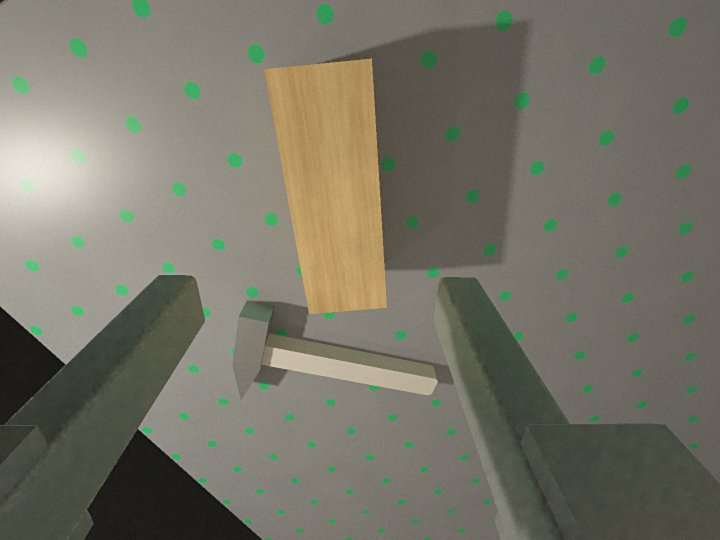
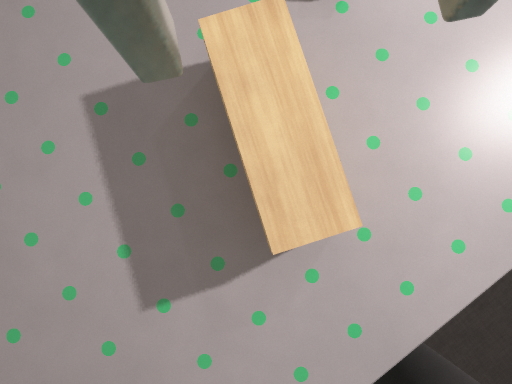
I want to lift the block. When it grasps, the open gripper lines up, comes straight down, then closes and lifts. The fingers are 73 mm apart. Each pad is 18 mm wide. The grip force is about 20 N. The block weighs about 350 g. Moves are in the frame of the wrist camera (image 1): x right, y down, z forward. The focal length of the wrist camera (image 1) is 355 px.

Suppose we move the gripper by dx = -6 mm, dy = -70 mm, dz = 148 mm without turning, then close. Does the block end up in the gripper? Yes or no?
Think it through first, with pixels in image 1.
Open fingertips: (284, 185) and (384, 186)
Their height above the table: 23 mm
Way in: clear.
The fingers overlap it by 44 mm from their tips.
Width at the pads: 57 mm
Once gripped, the pads press on it about 5° from head-on.
Weight: about 350 g
Center of mass: (337, 193), 2 mm horizontally from the middle of where it's gripped
The pads can hold that.
Answer: Yes

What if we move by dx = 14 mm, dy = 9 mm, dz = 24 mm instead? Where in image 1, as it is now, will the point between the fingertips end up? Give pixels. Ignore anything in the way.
(362, 317)

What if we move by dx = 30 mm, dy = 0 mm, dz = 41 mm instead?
(399, 291)

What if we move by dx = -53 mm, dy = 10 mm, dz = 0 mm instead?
(151, 331)

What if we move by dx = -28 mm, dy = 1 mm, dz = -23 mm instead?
(198, 311)
